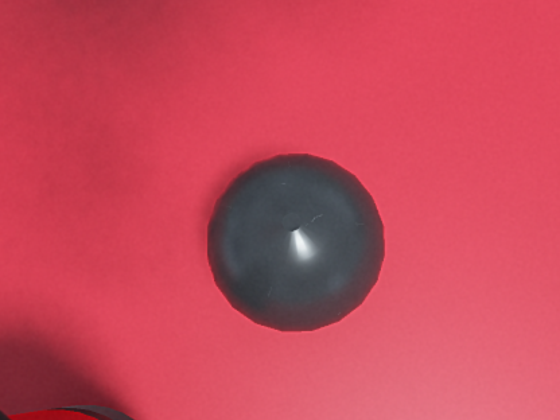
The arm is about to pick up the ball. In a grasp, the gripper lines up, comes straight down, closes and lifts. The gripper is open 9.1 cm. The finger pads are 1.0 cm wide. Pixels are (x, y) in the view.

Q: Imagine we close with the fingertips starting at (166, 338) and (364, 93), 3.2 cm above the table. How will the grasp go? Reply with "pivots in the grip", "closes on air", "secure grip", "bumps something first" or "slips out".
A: secure grip
